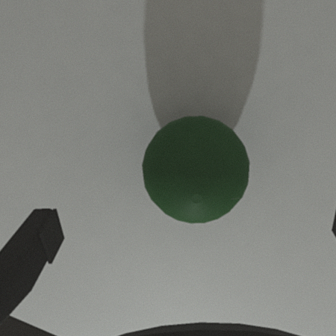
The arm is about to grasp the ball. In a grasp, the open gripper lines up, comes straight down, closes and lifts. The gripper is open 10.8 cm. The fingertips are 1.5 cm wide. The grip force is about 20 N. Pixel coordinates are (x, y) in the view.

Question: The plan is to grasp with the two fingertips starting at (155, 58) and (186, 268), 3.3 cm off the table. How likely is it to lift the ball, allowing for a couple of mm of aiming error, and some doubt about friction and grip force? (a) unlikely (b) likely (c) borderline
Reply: c
